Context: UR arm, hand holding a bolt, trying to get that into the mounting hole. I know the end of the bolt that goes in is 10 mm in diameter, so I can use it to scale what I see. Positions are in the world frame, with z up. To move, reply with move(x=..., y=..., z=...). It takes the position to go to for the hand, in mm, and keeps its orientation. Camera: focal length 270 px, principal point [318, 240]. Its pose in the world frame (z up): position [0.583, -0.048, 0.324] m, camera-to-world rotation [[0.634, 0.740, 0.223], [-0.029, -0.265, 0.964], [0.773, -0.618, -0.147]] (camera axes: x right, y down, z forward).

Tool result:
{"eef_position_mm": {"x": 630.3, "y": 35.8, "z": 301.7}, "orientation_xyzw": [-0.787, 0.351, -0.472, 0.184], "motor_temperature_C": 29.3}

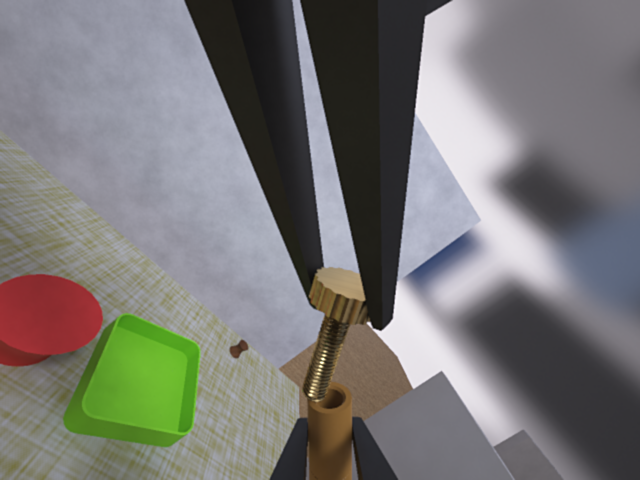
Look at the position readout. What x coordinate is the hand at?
630.3 mm

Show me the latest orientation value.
[-0.787, 0.351, -0.472, 0.184]

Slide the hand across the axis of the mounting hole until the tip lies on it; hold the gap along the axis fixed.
move(x=633.9, y=34.9, z=306.4)
